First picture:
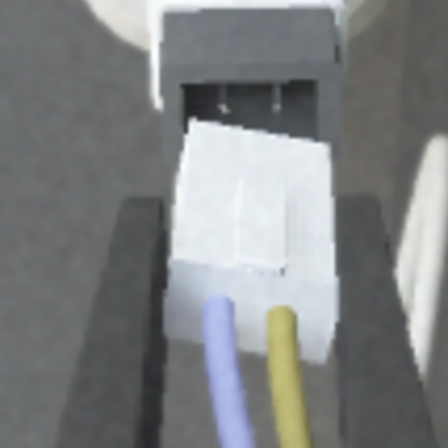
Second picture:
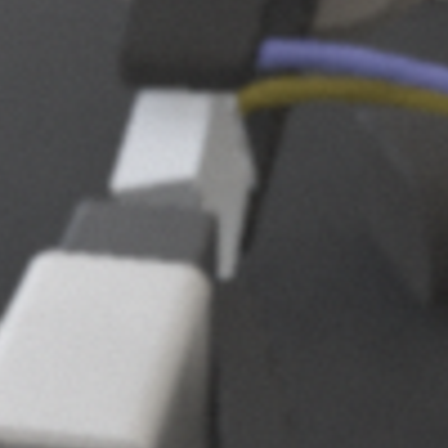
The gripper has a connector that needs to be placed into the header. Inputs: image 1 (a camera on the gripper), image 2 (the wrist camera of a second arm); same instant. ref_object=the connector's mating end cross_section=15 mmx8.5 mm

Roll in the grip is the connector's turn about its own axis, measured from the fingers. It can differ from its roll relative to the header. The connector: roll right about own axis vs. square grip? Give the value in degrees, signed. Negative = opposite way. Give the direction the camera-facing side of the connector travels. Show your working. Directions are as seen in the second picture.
Across its tip, its midline runs from (129, 251) to (210, 240)
Square in the fingers, that would run from (128, 243) to (211, 248)
So it's rolled about 13° left
Final answer: -13

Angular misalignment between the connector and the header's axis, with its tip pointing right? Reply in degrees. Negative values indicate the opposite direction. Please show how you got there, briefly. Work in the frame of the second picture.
Tip at (170, 245)
20 mm back along its center line: (192, 153)
If it were straight, that would be at (204, 156)
The difference has a component of 13.0 px left
At about 9.1 px/mm, that's 13.0 / 9.1 = 1.4 mm
Its back end leans asin(1.4 / 20) = 4° that way, so its tip points right
Final answer: +4

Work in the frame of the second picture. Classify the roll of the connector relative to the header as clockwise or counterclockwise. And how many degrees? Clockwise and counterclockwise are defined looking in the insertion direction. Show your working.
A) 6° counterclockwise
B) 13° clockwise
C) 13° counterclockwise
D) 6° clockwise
Across its tip, its midline runs from (129, 251) to (210, 240)
Matched to the header, that would run from (128, 243) to (211, 248)
So it's rolled about 13° clockwise
Final answer: B

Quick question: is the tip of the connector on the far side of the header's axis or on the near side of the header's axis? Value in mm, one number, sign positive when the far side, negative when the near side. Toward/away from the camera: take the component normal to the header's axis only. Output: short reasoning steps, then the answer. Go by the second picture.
The second picture: tip at (170, 245), header at (150, 295)
The first picture: tip at (252, 164), header at (250, 115)
Let g be the gap along the axis, d the offset away from the second picture's camera, and s the offset to the right in the second picture
s ≈ 0.0 mm
In the second picture it looks 5.4 mm out along the axis: 0.55 g - 0.84 d = 5.4
In the first picture it looks 0.0 mm across the axis (right is positive): 0.95 d + 0.32 s = 0.0
Solving: g = 9.8 mm, d = 0.0 mm
Final answer: 0.0
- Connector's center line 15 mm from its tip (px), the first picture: (251, 238)
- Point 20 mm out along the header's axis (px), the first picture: (253, 218)
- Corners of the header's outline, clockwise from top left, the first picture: (180, 83), (318, 79), (319, 146), (184, 149)
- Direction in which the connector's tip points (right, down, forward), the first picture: [-0.02, -0.53, 0.85]
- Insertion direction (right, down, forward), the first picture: [-0.04, -0.59, 0.81]
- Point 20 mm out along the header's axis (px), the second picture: (187, 199)
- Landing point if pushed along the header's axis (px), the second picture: (150, 295)
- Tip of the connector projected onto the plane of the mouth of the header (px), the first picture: (250, 115)
